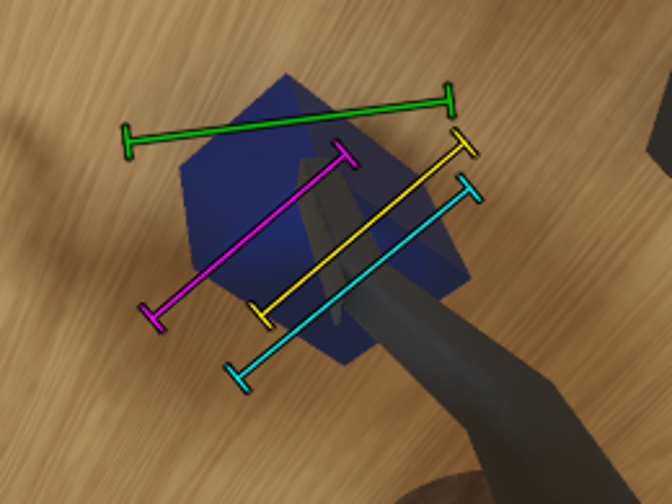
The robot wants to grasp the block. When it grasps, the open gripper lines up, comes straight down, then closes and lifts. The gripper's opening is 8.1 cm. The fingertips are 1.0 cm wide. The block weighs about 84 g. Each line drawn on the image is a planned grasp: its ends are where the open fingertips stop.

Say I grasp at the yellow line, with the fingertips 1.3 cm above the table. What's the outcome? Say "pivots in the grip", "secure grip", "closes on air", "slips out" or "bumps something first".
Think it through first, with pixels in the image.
Open fingertips: (261, 315) and (464, 142)
Way in: clear.
The fingers overlap it by 2.6 cm from their tips.
Width at the pads: 4.3 cm
Once gripped, the pads press on it head-on.
Weight: about 84 g
Center of mass: (315, 219), 1.9 cm horizontally from the middle of where it's gripped
The pads can hold that.
Answer: secure grip
